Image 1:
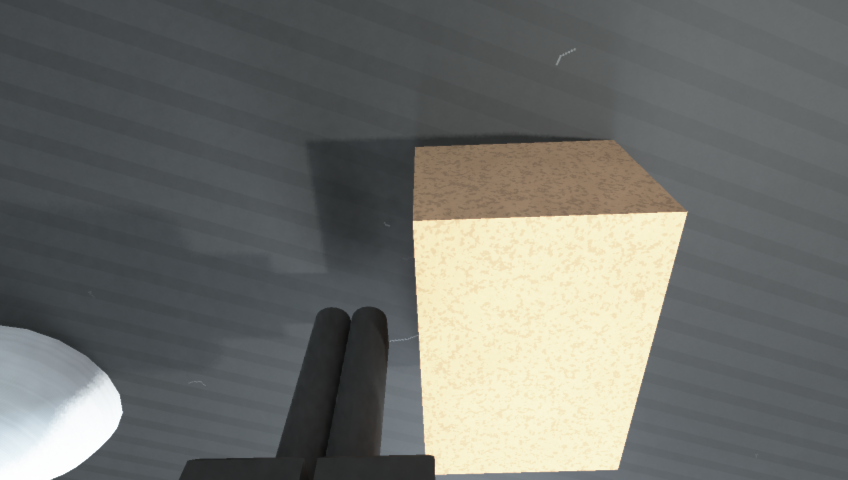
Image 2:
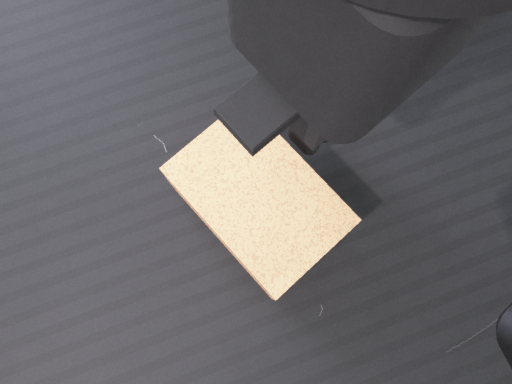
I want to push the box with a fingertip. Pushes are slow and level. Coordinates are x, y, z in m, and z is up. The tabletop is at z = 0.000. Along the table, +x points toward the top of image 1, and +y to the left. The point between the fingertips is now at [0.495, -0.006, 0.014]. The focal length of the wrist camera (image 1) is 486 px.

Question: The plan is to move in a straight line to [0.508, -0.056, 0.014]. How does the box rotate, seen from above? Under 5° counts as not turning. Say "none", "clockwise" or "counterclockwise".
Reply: none

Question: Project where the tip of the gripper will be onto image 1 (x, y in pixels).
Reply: [554, 289]

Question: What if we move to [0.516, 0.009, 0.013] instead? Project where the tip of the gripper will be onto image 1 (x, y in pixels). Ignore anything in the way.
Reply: [281, 261]

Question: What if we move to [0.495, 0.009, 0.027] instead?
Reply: [278, 371]
